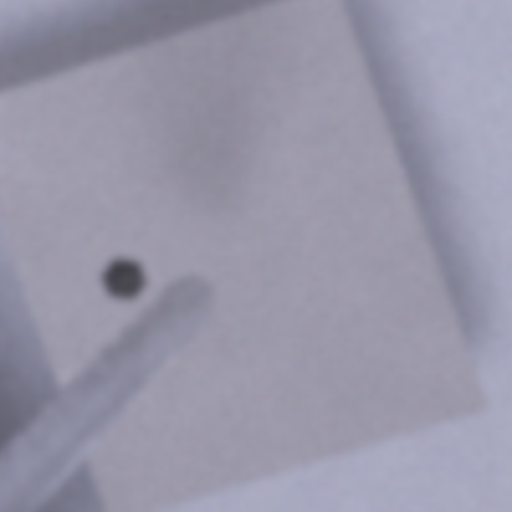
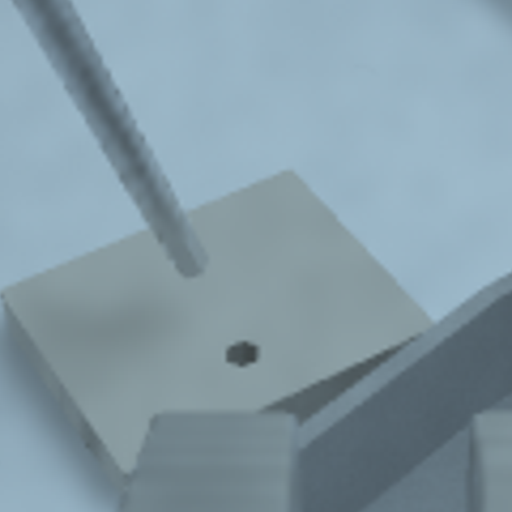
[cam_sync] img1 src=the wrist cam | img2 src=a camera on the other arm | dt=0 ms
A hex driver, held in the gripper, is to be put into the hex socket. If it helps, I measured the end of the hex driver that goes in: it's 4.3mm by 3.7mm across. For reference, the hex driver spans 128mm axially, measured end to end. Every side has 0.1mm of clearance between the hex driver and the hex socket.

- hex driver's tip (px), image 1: [194, 296]
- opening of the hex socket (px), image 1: [124, 279]
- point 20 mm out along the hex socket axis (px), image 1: [157, 387]
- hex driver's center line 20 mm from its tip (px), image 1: [133, 360]
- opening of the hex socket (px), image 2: [242, 354]
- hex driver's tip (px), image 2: [192, 263]
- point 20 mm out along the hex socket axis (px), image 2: [224, 227]
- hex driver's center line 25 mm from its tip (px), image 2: [137, 167]
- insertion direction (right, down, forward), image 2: [0.03, 0.63, 0.78]
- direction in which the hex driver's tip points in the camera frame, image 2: [0.11, 0.24, 0.97]
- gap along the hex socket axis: 11.7 mm
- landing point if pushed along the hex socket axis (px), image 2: [204, 334]
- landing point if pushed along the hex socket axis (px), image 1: [172, 237]

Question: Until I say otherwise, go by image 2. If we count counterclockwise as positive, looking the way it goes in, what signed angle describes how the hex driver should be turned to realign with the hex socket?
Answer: 21°

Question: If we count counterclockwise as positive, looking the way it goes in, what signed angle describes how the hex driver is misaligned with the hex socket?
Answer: -21°

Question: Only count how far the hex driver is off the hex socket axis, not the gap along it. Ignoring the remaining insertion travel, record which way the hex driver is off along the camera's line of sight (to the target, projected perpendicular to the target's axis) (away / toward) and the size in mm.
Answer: Away, 4.3 mm

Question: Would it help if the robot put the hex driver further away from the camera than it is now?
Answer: No

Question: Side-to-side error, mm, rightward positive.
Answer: -4.3 mm

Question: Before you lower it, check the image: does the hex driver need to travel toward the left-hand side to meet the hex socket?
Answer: No

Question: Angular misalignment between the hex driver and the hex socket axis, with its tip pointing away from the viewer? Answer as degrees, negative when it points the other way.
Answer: 24

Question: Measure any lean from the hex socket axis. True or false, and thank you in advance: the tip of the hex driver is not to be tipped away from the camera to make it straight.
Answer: True

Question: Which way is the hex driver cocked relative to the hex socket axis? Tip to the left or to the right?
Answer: right

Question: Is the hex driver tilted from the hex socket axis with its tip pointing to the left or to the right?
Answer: right

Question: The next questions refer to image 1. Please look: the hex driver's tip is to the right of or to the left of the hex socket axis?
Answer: right

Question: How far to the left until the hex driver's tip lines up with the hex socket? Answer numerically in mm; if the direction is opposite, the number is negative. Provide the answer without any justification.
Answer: 5.5
